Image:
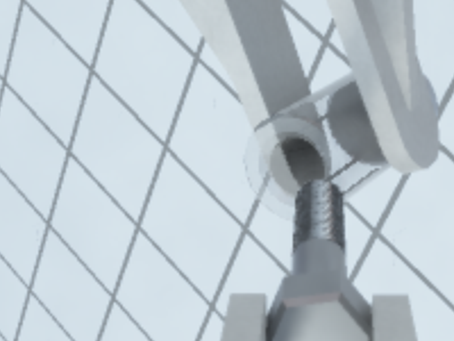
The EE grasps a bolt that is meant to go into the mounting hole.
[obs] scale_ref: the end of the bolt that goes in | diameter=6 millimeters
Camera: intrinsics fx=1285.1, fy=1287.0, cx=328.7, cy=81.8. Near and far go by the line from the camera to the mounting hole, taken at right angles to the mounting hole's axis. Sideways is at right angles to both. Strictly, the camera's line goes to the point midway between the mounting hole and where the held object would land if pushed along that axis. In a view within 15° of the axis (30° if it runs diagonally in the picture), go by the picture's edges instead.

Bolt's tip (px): [319, 201]
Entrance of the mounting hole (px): [293, 169]
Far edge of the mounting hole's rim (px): [272, 184]
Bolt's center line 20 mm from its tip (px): [319, 267]
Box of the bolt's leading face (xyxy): [295, 178, 343, 224]
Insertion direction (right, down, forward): [0.42, -0.23, 0.88]
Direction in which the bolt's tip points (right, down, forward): [0.00, -0.26, 0.97]
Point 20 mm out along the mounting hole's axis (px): [210, 223]
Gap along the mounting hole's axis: 2 mm
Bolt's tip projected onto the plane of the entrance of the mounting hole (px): [325, 196]
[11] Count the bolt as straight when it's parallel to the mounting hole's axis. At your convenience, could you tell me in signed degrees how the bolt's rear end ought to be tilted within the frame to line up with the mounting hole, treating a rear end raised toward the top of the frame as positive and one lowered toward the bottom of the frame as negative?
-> +15°
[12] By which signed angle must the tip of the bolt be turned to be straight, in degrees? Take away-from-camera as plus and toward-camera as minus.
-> -20°
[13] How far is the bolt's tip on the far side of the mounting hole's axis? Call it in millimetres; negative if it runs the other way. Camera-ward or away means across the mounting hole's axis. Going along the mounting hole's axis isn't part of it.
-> -2
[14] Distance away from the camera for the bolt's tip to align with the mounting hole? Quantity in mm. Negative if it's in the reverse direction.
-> 2
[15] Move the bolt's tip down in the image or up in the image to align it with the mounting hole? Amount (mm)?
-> 5 mm up
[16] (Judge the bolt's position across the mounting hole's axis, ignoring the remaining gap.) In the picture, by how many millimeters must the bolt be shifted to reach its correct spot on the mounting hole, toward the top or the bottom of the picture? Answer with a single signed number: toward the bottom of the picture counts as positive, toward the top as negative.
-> -5 mm
